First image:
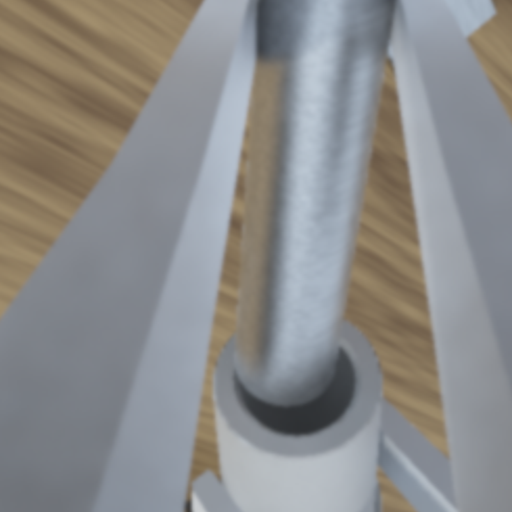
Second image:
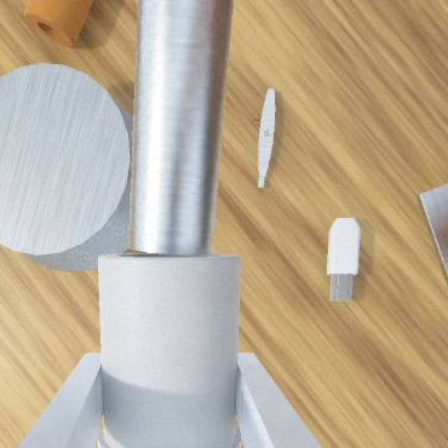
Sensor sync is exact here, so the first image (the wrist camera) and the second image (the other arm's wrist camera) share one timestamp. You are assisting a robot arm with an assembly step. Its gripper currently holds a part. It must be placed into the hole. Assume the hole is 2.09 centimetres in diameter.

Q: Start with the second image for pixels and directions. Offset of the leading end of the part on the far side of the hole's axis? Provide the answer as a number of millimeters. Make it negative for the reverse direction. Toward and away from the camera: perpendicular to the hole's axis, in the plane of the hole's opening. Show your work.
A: The second image: tip at [170, 250], hole at [169, 255]
The first image: tip at [285, 358], hole at [297, 376]
Let g be the gap along the axis, d the offset away from the second image's camera, and s the offset to the right in the second image
s ≈ 0.2 mm
In the second image it looks 1.1 mm out along the axis: 1.0 g + 0.04 d = 1.1
In the first image it looks -2.2 mm across the axis (right is positive): -0.64 d + 0.77 s = -2.2
Solving: g = 1.0 mm, d = 3.7 mm
So: 3.7
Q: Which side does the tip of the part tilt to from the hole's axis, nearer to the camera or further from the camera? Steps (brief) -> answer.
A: If it were straight, the part would be seen about 88° from end-on
It's seen about 85° from end-on
Its back end leans 88 - 85 = 3° nearer to the camera, so its tip points further from the camera
So: Further
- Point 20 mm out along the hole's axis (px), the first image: [296, 302]
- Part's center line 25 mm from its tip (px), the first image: [296, 264]
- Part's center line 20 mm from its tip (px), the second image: [176, 152]
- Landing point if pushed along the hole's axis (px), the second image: [170, 254]
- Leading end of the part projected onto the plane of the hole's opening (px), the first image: [285, 361]
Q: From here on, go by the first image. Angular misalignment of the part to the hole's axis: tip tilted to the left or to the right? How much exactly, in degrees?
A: 5 degrees left
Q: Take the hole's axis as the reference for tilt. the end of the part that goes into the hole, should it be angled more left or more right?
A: right
